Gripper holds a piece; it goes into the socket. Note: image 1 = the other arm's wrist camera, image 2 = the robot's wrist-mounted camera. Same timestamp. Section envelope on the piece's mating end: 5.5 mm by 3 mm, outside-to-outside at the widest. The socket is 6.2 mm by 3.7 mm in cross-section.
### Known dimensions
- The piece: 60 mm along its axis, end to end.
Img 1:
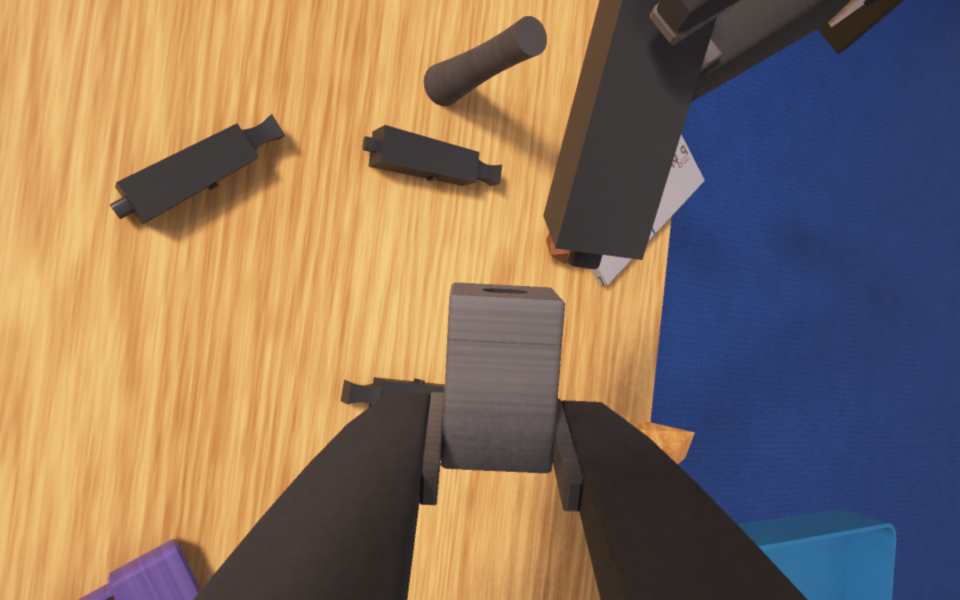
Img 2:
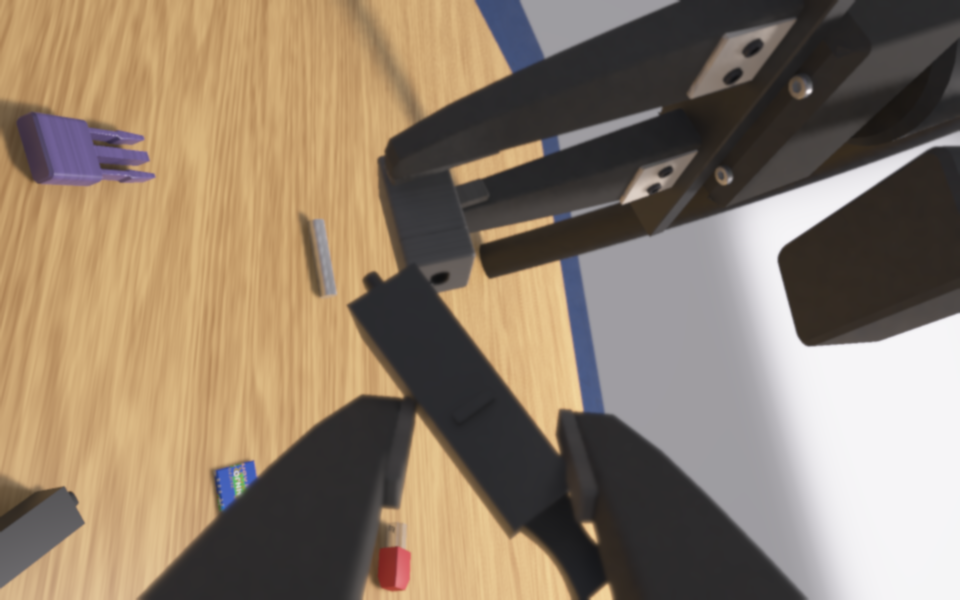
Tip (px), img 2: [370, 280]
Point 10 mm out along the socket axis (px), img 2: [452, 325]
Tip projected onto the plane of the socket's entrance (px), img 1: [581, 282]
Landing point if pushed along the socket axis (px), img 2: [366, 263]
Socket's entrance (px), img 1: [505, 290]
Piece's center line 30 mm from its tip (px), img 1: [634, 80]
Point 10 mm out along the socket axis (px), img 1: [509, 222]
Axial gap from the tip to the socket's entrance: 3.1 mm

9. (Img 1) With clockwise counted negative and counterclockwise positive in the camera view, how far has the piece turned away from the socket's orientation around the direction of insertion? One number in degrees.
+5°

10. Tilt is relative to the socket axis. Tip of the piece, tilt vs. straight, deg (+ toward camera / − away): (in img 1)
-19°

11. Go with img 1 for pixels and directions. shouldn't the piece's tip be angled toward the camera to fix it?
yes

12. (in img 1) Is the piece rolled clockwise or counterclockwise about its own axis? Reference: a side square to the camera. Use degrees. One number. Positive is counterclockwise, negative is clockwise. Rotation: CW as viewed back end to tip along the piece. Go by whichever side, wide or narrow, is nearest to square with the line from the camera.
18
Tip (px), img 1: [582, 264]

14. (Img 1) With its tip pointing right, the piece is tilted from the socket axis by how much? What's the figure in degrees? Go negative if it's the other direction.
-9

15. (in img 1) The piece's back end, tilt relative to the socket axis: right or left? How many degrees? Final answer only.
Right, 9°

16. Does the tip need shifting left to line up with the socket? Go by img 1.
Yes

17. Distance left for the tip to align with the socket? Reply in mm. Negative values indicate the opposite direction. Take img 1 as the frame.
11.7
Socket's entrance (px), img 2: [439, 278]
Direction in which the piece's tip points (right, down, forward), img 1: [-0.17, 0.86, 0.48]

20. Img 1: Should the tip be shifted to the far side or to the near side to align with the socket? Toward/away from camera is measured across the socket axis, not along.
Near side

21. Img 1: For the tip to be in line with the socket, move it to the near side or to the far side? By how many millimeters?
Near side, 15.6 mm

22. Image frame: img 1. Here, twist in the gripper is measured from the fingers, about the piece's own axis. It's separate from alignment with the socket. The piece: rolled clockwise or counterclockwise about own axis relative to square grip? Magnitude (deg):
Counterclockwise, 5°
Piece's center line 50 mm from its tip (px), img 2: [554, 527]

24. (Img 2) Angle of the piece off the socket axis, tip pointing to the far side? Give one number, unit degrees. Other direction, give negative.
4
